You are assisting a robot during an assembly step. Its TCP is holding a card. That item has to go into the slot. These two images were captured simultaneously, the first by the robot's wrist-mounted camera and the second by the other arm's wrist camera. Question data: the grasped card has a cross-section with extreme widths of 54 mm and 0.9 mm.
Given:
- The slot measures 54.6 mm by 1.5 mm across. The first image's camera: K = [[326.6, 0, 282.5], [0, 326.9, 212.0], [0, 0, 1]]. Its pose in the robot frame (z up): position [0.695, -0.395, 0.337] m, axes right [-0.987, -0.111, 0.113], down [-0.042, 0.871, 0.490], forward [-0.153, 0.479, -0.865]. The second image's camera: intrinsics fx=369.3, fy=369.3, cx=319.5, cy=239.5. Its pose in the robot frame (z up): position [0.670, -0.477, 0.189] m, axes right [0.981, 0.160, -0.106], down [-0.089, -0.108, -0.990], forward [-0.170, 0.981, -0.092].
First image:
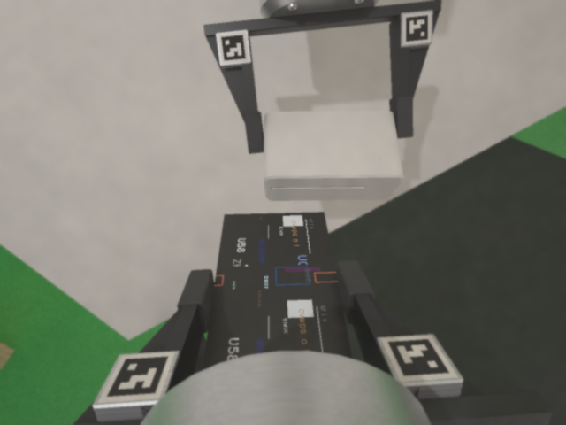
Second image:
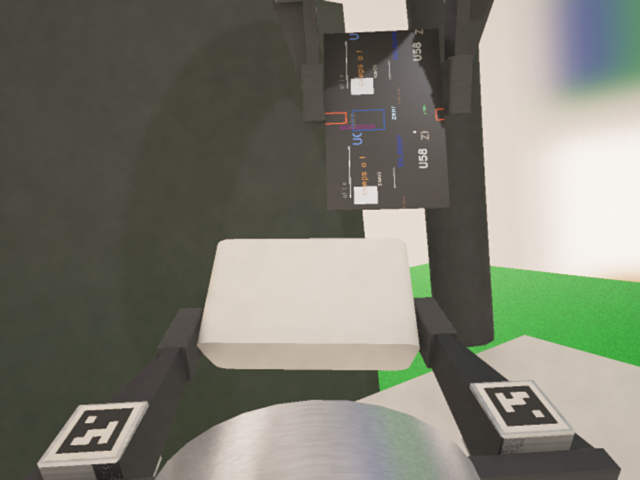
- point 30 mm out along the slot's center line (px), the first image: (321, 236)
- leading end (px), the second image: (387, 209)
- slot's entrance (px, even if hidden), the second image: (330, 253)
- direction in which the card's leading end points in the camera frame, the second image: [0.02, 0.99, -0.13]

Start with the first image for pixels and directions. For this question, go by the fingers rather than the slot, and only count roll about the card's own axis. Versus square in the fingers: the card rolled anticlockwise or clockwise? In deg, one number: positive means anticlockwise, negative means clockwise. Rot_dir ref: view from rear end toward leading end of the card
-1
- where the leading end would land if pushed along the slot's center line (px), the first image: (274, 182)

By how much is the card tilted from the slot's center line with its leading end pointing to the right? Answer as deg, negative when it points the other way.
-3

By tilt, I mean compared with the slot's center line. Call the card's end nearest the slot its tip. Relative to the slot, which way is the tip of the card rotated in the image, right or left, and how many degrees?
Left, 3 degrees
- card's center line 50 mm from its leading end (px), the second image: (383, 103)
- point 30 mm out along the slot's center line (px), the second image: (330, 200)
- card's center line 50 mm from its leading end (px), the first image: (276, 292)

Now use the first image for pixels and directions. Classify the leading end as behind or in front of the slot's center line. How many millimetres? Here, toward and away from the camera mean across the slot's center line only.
in front, 8.9 mm

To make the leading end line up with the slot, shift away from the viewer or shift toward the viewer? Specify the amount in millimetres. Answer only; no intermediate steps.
away, 8.9 mm
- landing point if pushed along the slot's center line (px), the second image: (391, 244)

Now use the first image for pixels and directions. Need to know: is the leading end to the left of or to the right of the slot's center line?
left

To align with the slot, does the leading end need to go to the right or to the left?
right
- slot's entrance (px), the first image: (318, 187)
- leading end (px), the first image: (274, 213)

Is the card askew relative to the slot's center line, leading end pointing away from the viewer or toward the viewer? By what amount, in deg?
away, 26°
